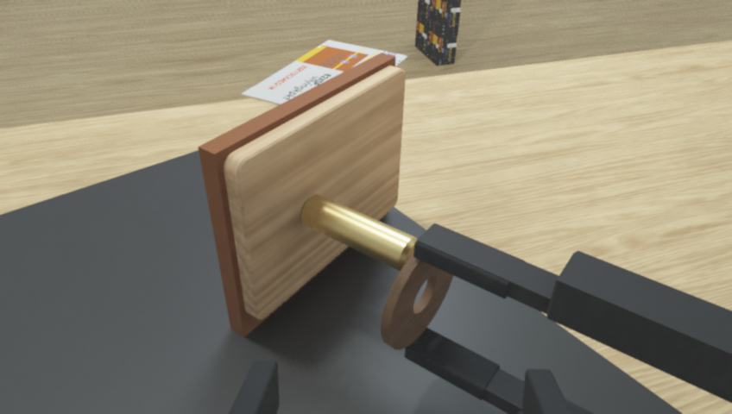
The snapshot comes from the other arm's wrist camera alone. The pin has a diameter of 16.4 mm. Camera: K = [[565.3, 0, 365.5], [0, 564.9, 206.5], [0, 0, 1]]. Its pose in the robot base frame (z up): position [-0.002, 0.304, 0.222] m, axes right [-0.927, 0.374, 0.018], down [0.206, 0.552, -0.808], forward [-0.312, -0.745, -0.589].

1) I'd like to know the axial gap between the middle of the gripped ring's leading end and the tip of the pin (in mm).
12 mm
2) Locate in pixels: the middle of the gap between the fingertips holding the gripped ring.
x=418, y=294
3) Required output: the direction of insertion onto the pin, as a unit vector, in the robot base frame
[0.54, -0.84, 0.00]
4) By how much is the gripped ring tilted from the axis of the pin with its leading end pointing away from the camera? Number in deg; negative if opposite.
1.1
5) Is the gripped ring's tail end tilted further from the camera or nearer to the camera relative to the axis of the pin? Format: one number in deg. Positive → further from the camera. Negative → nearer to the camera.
-1.1
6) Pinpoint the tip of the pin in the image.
x=412, y=256
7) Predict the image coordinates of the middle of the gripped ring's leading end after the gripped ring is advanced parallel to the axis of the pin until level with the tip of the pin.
x=392, y=278
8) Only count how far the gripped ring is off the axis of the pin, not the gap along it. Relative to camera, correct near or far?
Far
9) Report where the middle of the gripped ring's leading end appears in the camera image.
x=416, y=290
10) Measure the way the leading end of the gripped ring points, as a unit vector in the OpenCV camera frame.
[-0.79, -0.38, 0.48]
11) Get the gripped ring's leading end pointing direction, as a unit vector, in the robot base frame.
[0.50, -0.86, 0.01]
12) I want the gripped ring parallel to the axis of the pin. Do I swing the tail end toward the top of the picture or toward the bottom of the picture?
up
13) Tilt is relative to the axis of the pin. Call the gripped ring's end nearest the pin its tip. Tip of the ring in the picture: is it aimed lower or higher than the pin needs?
higher
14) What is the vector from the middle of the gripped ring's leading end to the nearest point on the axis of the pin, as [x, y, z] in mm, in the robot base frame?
[-12.9, -8.2, 1.7]
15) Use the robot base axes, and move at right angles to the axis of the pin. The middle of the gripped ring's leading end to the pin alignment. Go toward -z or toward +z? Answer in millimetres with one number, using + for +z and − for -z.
2
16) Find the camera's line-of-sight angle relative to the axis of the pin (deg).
68.9°
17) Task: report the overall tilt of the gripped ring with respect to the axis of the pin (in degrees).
2.5°
